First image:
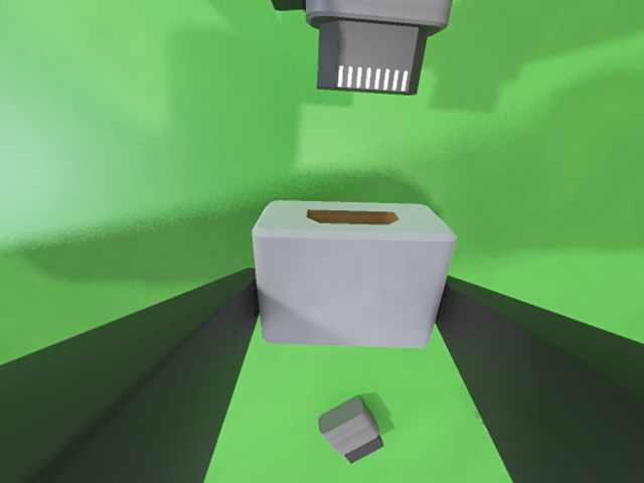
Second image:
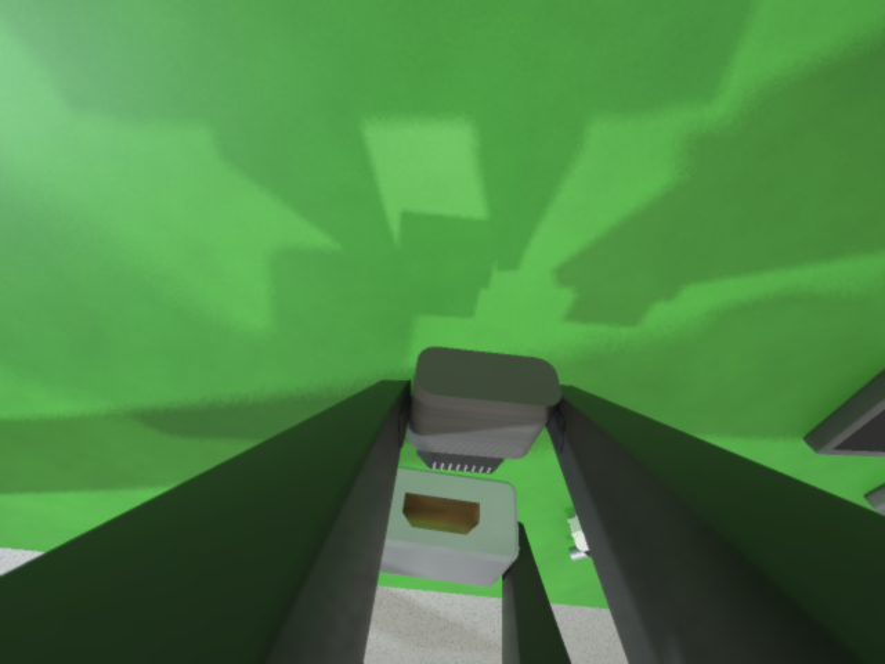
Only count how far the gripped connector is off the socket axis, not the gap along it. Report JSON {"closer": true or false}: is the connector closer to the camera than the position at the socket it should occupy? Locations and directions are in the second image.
{"closer": false}

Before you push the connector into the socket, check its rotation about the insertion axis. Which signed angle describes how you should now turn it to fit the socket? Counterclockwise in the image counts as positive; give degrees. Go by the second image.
-4.2°

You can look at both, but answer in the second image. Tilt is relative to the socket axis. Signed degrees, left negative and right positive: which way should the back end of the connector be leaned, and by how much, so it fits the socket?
-2.0°

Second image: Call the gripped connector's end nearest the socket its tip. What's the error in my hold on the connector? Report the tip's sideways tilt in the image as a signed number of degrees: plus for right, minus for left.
-2.0°

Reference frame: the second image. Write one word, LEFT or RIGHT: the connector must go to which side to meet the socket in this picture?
LEFT
